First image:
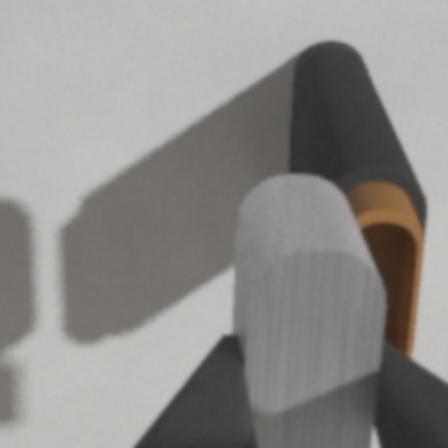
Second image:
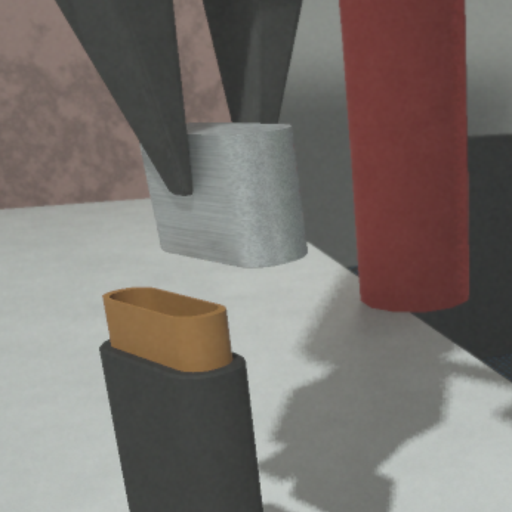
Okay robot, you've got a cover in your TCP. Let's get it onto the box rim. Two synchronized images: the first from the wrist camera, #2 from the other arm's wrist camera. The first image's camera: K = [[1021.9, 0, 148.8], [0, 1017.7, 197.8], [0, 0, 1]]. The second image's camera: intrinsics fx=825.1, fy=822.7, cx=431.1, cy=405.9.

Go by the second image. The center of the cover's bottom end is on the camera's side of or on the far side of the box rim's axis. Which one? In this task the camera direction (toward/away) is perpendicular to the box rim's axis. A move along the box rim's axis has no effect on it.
Far side

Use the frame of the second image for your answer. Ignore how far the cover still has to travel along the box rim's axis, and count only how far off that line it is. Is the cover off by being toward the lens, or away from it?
Away from the lens, 2.5 mm.

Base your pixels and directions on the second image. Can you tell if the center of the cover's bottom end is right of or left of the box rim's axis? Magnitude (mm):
16.3 mm right

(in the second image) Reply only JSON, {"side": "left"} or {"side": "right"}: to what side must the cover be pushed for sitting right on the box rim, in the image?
{"side": "left"}

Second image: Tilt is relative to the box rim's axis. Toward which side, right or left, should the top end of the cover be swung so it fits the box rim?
right

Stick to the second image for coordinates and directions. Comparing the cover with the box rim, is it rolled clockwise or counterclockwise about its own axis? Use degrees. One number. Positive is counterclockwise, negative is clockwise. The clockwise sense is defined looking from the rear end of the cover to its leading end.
-0.6

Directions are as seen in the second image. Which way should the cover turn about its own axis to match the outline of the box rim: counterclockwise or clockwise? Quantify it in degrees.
0.6 degrees counterclockwise

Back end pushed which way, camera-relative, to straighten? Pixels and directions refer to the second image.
Away from the camera.

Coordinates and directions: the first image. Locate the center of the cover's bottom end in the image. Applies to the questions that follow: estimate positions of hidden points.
(288, 301)

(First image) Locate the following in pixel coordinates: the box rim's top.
(377, 314)

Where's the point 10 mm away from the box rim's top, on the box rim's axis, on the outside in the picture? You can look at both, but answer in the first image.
(385, 345)

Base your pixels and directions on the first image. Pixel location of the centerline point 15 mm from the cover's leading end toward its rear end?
(300, 351)

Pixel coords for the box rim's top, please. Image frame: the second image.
(162, 301)

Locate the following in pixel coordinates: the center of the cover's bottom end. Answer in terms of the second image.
(232, 250)

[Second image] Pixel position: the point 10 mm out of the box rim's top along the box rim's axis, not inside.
(155, 256)

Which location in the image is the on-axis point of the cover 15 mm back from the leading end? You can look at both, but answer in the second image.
(220, 182)

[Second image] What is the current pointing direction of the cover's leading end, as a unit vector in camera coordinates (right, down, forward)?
[0.07, 0.91, 0.42]

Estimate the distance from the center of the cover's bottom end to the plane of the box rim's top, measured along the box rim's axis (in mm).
9.5

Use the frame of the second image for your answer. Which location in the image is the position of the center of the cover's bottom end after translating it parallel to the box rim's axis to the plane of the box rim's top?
(237, 292)

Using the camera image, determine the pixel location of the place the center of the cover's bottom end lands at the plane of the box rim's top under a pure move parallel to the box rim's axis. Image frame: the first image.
(285, 274)

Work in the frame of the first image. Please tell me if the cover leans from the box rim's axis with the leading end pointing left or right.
Left
